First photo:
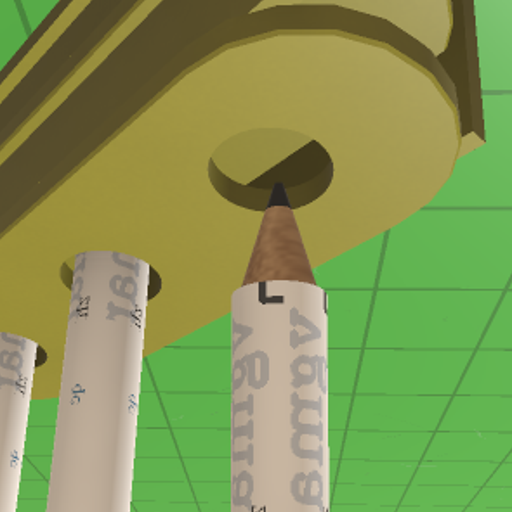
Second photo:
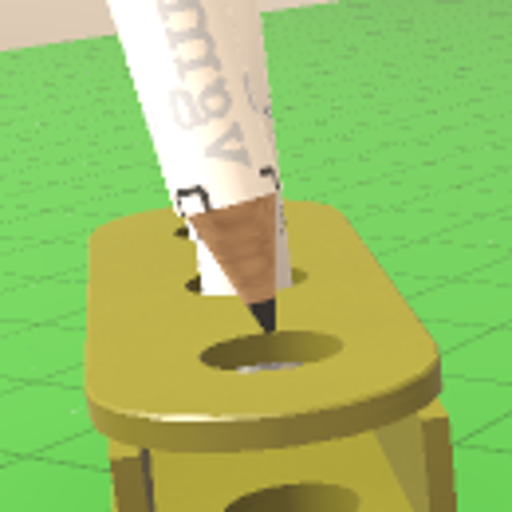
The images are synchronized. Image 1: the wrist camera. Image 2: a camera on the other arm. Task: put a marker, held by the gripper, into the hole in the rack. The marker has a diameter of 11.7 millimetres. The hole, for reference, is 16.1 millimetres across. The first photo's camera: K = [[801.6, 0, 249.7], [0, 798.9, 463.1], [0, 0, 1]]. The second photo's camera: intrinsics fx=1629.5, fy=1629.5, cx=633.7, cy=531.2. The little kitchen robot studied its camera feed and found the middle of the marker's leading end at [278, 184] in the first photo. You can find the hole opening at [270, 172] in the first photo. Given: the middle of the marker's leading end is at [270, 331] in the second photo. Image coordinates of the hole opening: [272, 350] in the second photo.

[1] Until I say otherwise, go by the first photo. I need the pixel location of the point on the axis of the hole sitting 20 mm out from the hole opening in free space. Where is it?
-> [267, 310]
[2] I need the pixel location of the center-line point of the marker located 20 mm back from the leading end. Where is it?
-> [279, 338]
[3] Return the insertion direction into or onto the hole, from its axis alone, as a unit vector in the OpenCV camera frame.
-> [0.03, -0.94, 0.33]
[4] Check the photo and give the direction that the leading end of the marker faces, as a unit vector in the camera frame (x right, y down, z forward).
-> [0.00, -0.99, 0.12]
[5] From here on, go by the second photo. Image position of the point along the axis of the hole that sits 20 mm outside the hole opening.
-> [249, 172]
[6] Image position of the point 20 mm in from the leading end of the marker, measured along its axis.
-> [215, 153]
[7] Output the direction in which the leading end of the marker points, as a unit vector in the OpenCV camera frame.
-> [0.23, 0.93, 0.30]
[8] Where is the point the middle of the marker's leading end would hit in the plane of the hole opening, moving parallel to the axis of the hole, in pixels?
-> [273, 353]
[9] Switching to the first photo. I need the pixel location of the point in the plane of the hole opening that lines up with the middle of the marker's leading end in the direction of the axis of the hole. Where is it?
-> [279, 167]
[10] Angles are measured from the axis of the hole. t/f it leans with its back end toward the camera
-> false
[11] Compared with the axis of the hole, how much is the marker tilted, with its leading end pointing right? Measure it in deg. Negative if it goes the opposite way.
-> -1
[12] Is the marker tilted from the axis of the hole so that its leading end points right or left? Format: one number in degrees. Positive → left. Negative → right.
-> 1
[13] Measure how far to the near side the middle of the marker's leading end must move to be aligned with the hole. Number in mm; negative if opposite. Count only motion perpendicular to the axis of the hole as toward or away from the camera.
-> -1.0
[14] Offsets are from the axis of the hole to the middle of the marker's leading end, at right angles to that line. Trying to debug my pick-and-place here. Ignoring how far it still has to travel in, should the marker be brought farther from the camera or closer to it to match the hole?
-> Farther
